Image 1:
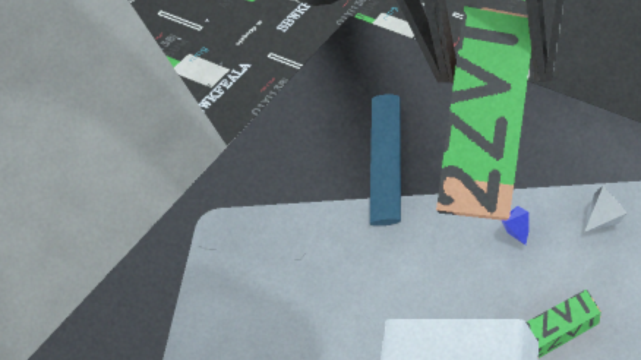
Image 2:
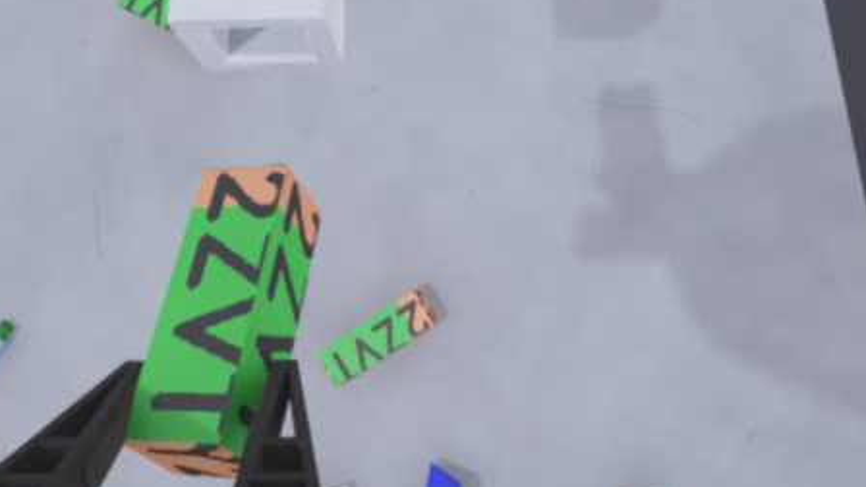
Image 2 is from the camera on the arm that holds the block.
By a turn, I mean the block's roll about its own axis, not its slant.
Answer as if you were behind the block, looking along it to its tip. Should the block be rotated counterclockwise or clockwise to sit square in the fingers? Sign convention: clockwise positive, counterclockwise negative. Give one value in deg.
15.5

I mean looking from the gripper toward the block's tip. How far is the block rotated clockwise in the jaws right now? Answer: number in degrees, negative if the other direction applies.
-15.5

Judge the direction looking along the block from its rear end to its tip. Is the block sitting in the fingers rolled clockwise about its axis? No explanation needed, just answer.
no

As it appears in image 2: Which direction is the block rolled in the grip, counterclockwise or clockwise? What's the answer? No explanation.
counterclockwise
